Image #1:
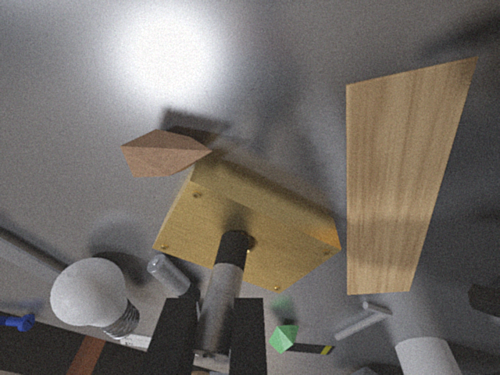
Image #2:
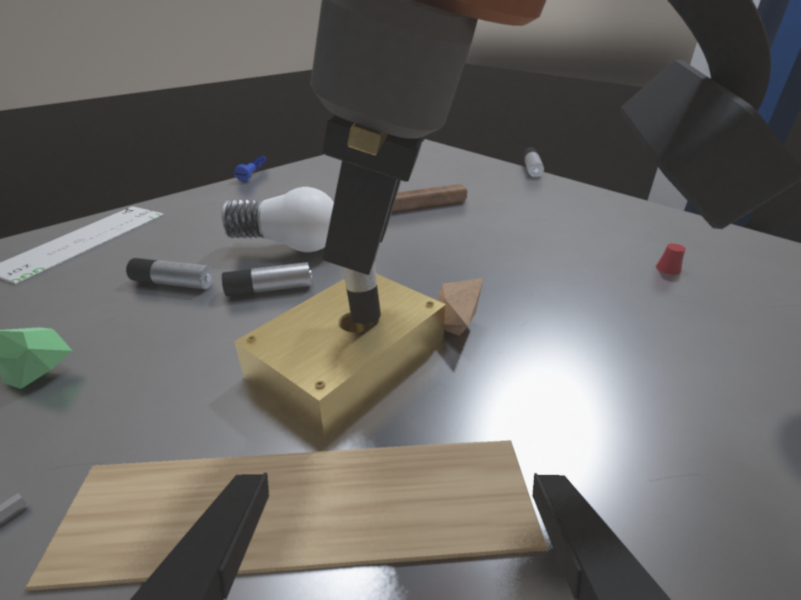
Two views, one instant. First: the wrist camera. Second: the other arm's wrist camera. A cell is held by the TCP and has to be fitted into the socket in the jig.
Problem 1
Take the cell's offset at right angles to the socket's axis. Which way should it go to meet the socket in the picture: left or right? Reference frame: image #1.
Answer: Right
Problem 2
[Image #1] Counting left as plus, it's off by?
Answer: 4 mm
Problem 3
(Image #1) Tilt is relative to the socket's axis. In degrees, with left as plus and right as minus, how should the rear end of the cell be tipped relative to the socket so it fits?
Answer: -5°
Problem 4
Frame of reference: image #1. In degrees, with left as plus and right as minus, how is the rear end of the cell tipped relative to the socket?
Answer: +5°
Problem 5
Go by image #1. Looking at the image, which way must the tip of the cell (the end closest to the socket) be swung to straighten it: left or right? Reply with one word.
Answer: left
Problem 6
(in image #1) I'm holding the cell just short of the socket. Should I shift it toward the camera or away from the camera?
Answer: I should shift it away from the camera.
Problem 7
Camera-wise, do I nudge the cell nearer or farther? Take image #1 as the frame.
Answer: farther
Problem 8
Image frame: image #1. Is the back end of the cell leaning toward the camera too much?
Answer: No
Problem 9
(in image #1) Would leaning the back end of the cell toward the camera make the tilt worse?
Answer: No
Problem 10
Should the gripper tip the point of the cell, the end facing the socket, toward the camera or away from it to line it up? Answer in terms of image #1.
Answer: Away from it
